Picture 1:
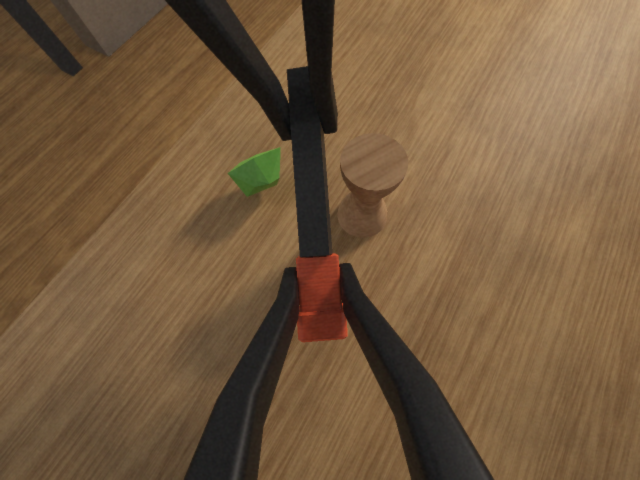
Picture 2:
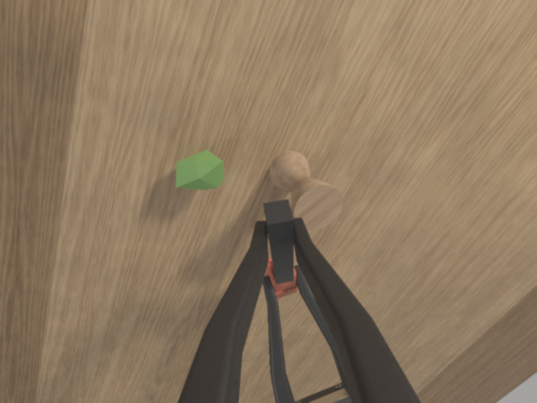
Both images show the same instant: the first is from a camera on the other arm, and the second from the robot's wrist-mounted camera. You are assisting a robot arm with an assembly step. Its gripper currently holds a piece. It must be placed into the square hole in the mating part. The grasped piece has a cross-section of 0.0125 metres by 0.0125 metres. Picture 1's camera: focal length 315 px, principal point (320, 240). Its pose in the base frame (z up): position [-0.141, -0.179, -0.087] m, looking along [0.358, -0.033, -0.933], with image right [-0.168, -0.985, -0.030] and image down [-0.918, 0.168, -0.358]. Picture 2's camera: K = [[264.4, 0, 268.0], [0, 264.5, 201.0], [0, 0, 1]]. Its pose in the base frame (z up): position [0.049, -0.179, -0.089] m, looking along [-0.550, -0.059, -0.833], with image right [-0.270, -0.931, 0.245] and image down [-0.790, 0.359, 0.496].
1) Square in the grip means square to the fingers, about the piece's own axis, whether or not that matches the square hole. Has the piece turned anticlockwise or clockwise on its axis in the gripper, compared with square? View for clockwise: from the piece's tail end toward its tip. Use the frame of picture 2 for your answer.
Anticlockwise

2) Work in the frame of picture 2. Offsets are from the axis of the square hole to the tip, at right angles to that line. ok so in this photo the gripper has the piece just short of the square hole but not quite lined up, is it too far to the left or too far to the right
too far to the right

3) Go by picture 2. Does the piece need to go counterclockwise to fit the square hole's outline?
Yes

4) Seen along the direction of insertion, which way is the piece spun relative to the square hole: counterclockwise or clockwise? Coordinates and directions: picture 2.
It's spun clockwise.

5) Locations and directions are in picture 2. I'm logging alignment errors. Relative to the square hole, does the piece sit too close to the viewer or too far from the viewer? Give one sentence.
It sits too close to the viewer.

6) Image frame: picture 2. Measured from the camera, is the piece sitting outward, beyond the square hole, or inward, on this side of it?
Inward

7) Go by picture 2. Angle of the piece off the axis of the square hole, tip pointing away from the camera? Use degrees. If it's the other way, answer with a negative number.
0

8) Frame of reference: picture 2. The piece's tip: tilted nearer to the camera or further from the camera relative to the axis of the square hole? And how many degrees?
0 degrees
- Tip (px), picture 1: (316, 255)
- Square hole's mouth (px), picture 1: (317, 255)
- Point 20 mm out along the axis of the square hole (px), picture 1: (313, 211)
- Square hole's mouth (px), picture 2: (280, 266)
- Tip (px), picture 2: (283, 274)
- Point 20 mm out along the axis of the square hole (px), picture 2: (279, 254)
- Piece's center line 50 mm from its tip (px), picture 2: (280, 240)
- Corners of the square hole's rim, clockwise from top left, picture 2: (268, 261), (285, 255), (292, 272), (274, 278)
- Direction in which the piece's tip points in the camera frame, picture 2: [0.07, 0.60, 0.80]
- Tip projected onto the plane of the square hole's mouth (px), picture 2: (283, 274)
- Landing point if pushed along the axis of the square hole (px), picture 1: (316, 256)
